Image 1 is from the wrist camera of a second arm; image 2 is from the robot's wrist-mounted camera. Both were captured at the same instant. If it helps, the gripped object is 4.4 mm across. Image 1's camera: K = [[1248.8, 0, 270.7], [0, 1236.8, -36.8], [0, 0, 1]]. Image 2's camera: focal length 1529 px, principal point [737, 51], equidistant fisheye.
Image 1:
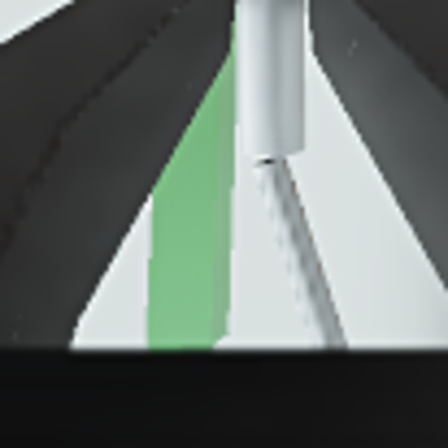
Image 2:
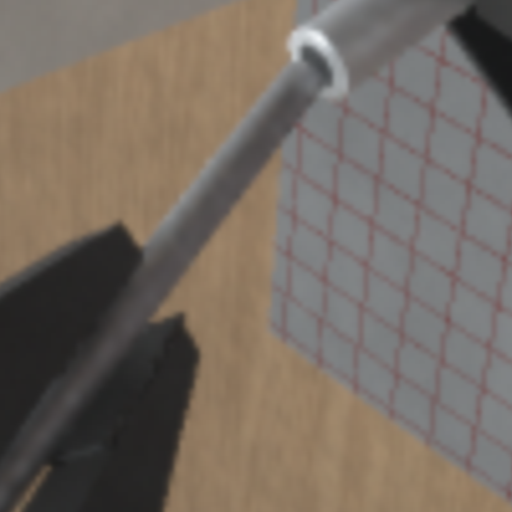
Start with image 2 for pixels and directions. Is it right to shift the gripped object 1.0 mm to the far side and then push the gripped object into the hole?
Not yet. That move goes the wrong way. Swing the gripped object's rear end 12° toward the top of the picture and 14° to the far side, pivoting on its tip. Move the gripped object 1.0 mm to the near side. Then guide it straight in.
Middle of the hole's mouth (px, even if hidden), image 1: [271, 151]
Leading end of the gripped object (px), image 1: [269, 160]
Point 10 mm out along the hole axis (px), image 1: [272, 231]
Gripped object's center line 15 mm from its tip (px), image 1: [306, 275]
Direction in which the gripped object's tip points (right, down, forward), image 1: [-0.31, -0.95, 0.01]
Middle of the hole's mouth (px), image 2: [315, 66]
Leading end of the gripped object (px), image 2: [303, 78]
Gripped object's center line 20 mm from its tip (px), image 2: [203, 208]
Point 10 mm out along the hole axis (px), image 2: [242, 118]
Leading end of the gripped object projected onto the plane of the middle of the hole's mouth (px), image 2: [313, 71]
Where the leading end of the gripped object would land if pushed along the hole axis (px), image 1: [269, 149]
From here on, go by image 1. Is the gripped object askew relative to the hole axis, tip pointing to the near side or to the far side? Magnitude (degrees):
4° to the far side
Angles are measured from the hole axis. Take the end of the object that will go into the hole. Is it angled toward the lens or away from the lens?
Away from the lens
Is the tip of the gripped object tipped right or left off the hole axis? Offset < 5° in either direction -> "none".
Left
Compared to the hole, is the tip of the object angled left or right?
Left.
